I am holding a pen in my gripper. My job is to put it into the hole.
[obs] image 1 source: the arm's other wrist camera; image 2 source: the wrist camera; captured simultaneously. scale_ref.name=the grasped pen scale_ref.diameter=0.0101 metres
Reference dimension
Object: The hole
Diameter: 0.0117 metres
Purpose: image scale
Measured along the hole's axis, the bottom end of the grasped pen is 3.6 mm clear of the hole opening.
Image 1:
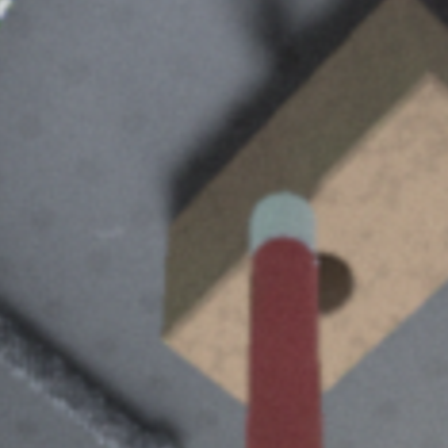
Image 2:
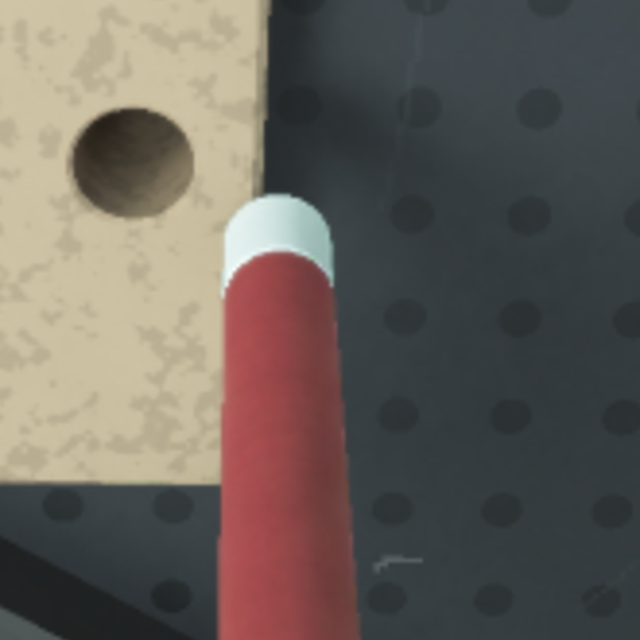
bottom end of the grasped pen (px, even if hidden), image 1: x=283, y=219
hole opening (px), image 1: x=319, y=285
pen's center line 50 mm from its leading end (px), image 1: x=284, y=407
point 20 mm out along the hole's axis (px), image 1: x=326, y=346
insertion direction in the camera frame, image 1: [0.02, -0.59, 0.80]
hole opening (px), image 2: x=133, y=166
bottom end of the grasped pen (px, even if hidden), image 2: x=277, y=240
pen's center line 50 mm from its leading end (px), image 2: x=284, y=491
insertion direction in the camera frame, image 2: [0.01, -0.53, 0.85]
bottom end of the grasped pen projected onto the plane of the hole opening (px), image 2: x=276, y=222
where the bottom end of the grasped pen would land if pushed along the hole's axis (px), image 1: x=282, y=209
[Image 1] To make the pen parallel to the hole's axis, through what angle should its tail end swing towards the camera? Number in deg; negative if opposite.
4
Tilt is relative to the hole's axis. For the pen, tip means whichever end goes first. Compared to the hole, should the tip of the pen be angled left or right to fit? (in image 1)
Left.
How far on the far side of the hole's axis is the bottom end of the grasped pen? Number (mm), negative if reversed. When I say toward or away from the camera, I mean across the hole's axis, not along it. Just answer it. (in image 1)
-14.2
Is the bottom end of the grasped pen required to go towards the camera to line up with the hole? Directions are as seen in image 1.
no
